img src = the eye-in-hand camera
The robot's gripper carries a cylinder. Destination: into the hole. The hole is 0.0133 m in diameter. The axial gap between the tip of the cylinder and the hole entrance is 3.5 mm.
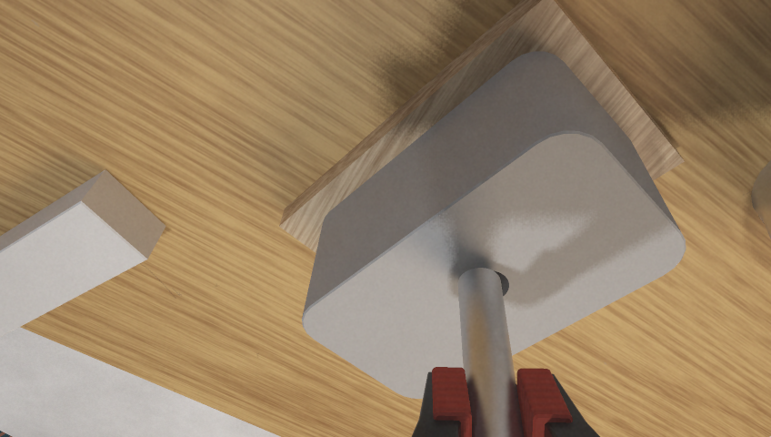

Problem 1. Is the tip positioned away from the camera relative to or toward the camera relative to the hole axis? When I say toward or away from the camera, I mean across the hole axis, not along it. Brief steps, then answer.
Tip at [479, 281], hole at [486, 286]
Gap along the axis ≈ 3.5 mm
Pushed straight in, it lands at [478, 273]
Its miss has a component of 14.0 px toward the camera
Scale that way ≈ 2.44 px/mm
Offset = 14.0 / 2.44 = 5.7 mm
Answer: Toward
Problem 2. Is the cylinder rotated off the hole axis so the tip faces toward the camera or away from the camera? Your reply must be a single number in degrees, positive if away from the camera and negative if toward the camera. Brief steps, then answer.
If it were straight, the cylinder would be seen about 45° from end-on
It's seen about 44° from end-on
Its tail end leans 45 - 44 = 1° toward the camera, so its tip points away from the camera
Answer: 1
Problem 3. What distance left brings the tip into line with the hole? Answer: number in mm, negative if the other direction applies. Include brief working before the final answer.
Tip at [479, 281], hole at [486, 286]
Gap along the axis ≈ 3.5 mm
Pushed straight in, it lands at [478, 273]
Its miss has a component of 6.9 px left
Scale that way ≈ 3.43 px/mm
Offset = 6.9 / 3.43 = 2.0 mm
Answer: -2.0
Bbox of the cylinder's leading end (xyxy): [460, 267, 498, 295]
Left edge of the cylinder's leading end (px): [460, 283]
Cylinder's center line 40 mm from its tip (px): [491, 401]
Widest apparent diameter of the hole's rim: 45 px
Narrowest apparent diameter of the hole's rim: 32 px
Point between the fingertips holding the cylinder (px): [490, 390]
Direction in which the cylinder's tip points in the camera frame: [0.05, -0.61, 0.79]
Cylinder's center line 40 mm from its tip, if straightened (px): [492, 402]
